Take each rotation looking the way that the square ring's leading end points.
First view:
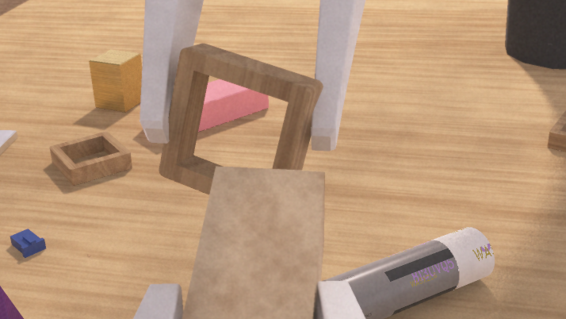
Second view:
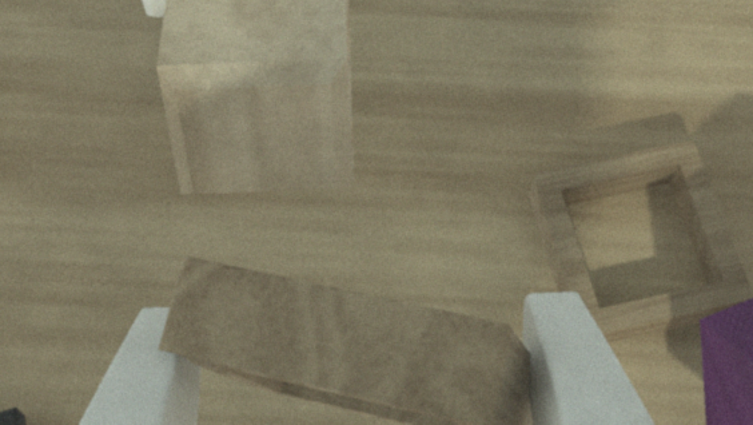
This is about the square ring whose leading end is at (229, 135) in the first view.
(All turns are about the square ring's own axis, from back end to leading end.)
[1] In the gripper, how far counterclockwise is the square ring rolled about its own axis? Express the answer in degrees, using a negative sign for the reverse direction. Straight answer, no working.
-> 13
